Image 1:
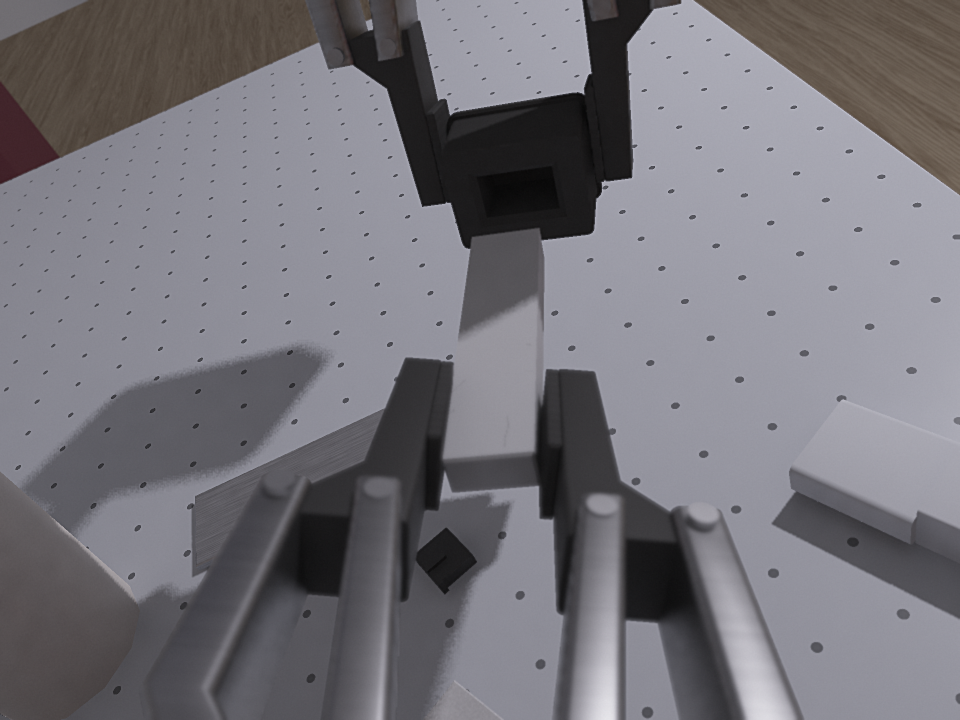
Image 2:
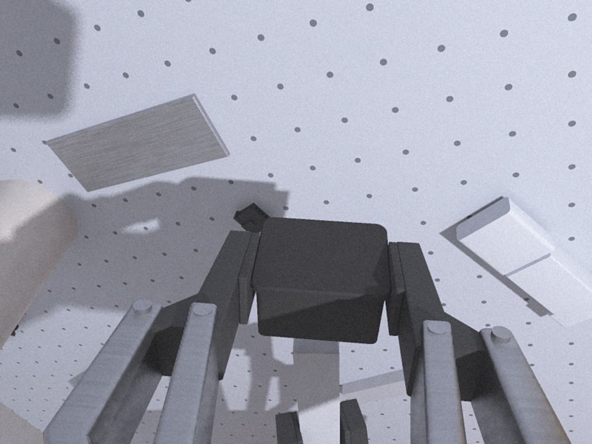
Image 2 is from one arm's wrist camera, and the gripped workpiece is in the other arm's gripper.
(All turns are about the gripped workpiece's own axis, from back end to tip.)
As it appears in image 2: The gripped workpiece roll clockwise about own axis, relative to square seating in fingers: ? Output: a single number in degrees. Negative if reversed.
13.5
